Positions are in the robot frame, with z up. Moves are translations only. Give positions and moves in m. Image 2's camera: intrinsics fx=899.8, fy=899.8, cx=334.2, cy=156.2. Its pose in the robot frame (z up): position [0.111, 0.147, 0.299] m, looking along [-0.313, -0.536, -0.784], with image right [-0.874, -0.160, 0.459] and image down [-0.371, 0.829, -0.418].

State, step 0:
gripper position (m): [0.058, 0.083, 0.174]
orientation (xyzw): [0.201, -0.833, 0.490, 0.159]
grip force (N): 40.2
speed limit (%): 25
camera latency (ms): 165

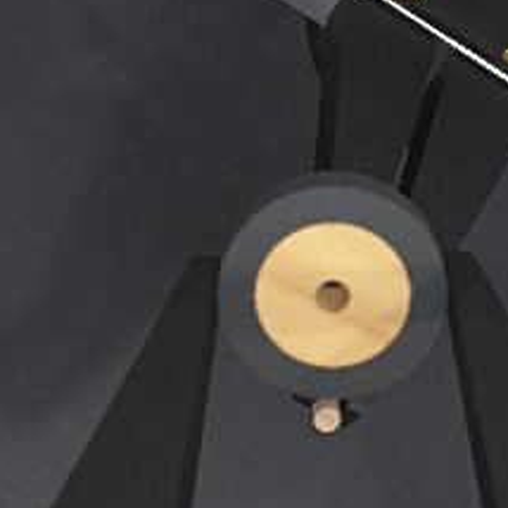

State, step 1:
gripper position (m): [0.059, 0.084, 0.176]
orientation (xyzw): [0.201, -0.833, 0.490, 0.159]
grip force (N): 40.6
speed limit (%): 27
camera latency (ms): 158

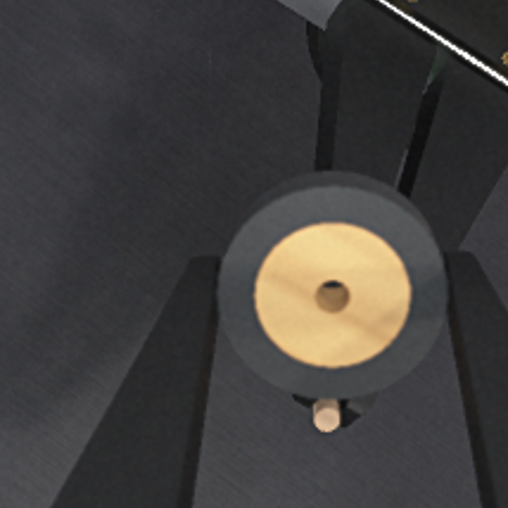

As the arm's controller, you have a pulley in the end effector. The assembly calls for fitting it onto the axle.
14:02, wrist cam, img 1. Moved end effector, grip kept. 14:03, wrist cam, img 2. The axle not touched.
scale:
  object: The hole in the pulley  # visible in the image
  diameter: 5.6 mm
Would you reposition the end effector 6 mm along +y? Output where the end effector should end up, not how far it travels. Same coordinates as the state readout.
[0.059, 0.090, 0.176]
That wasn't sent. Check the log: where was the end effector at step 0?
[0.058, 0.083, 0.174]
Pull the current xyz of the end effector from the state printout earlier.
[0.059, 0.084, 0.176]
